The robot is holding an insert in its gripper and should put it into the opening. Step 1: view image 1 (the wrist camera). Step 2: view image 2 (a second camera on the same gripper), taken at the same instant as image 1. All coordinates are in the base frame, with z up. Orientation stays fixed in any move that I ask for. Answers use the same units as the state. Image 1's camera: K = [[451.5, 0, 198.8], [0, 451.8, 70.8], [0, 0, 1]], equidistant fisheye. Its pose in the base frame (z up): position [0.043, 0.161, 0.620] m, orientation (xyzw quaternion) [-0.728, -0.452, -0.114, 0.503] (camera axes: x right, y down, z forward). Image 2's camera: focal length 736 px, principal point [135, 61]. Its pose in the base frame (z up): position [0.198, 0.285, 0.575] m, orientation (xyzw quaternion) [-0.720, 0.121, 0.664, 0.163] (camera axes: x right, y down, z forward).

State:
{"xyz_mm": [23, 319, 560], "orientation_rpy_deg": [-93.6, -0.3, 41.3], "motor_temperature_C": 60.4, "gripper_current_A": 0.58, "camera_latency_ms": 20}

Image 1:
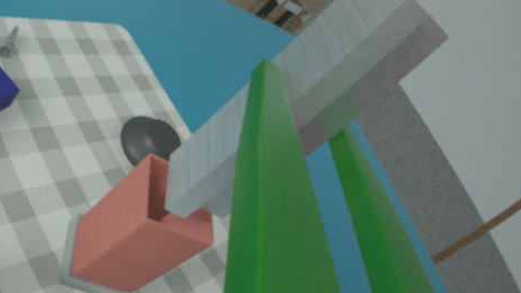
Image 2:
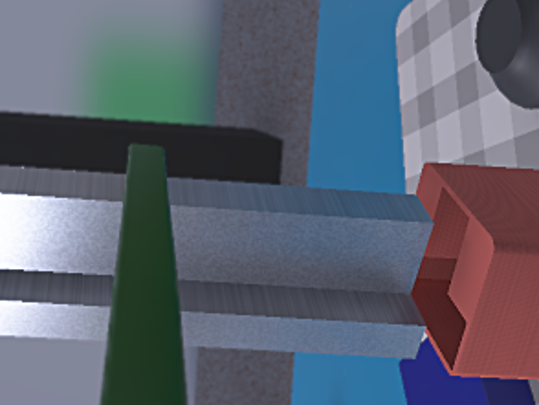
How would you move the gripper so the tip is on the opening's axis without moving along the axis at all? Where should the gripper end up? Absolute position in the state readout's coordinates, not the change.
[20, 319, 560]
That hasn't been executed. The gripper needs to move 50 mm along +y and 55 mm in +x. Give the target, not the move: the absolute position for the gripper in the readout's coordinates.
[78, 369, 560]
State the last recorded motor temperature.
60.4 C
